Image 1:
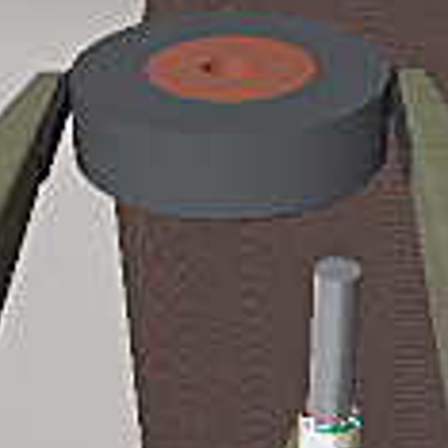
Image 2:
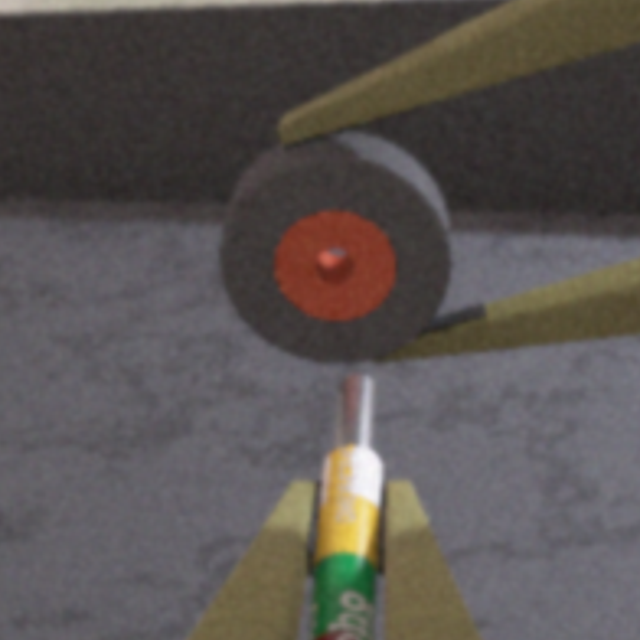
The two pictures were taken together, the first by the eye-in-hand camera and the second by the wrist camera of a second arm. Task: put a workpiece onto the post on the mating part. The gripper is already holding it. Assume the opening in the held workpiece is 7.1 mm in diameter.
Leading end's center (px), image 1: (231, 149)
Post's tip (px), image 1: (338, 269)
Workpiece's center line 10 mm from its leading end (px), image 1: (230, 80)
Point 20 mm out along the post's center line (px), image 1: (345, 139)
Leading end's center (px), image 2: (335, 267)
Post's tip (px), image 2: (357, 389)
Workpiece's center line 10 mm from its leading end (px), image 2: (337, 242)
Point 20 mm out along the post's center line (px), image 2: (361, 334)
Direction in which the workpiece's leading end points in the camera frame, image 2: [0.00, 0.60, -0.80]
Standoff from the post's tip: 18.2 mm
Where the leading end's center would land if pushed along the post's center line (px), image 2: (330, 315)
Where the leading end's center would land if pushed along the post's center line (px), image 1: (229, 267)
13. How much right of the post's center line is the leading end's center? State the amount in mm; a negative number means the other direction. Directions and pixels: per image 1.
-15.1
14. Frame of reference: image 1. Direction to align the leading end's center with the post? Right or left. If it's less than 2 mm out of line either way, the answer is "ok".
Right
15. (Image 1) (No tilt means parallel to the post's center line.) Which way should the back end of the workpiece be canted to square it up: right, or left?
It should be canted right.
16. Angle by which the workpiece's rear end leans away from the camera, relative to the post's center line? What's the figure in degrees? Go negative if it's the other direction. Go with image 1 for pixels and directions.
0
